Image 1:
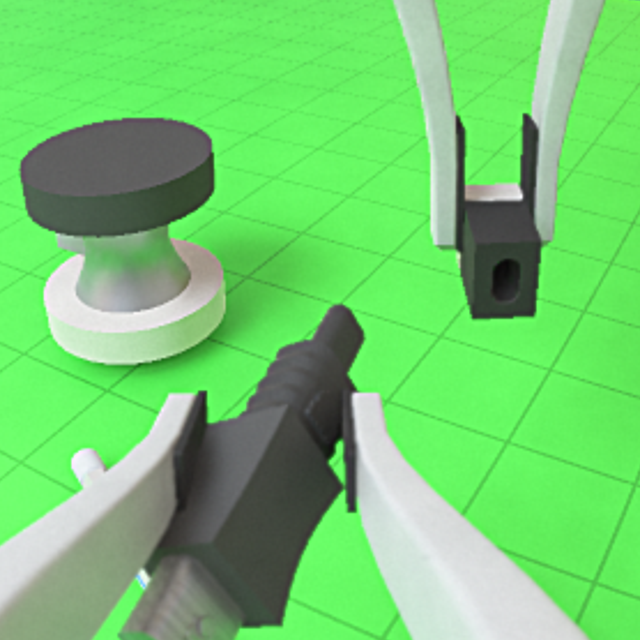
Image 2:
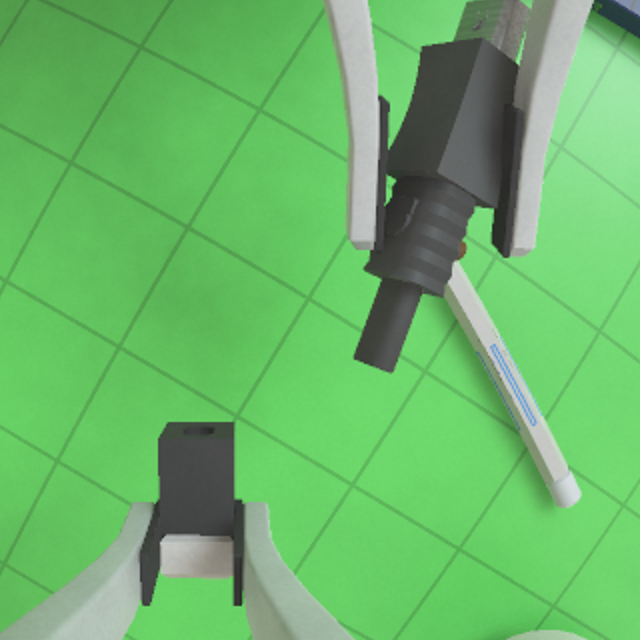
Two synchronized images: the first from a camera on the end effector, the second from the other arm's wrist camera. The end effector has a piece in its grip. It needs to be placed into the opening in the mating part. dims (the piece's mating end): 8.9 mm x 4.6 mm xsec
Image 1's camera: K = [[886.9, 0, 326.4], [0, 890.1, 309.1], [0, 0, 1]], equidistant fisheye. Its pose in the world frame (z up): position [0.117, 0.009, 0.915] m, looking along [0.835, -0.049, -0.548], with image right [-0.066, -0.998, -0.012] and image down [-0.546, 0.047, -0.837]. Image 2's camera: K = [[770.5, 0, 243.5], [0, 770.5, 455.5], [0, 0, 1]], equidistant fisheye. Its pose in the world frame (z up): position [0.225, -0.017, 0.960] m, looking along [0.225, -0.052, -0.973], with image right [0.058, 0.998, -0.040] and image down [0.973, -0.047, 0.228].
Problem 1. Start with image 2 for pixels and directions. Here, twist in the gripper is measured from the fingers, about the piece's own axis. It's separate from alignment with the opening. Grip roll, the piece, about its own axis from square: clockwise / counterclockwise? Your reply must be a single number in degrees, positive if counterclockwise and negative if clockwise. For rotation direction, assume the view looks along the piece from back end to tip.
31

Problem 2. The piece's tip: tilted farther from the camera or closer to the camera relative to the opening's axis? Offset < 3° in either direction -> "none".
none

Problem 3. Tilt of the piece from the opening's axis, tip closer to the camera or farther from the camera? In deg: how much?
Closer, 2°

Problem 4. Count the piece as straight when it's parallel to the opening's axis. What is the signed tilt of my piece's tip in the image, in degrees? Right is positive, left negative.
-20°

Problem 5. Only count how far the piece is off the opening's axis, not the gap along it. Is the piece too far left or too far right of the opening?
right

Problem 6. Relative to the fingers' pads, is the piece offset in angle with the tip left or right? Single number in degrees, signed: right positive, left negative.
-20

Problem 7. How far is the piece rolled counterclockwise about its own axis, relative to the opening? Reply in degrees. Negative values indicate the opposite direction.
28

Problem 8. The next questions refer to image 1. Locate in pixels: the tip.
(347, 324)

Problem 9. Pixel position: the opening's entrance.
(506, 281)

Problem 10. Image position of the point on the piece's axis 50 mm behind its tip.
(227, 546)

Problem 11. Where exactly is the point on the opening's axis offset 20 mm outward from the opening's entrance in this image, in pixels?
(527, 348)

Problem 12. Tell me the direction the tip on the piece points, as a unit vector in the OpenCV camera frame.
[0.33, -0.56, 0.76]

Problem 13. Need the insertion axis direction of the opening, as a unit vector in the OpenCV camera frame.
[-0.01, -0.56, 0.83]

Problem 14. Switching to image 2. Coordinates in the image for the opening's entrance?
(198, 430)

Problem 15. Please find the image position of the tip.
(372, 366)

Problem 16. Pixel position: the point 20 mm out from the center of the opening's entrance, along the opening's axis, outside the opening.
(197, 311)

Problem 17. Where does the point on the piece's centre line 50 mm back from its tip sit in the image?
(467, 98)

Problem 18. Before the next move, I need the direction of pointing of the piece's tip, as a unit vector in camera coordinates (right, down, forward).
[-0.34, 0.92, 0.18]

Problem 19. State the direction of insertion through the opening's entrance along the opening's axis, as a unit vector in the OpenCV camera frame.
[0.00, 0.98, 0.21]

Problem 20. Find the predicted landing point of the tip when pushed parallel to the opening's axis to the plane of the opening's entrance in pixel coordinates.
(370, 430)

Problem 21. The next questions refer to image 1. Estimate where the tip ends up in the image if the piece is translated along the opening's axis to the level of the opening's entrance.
(345, 288)
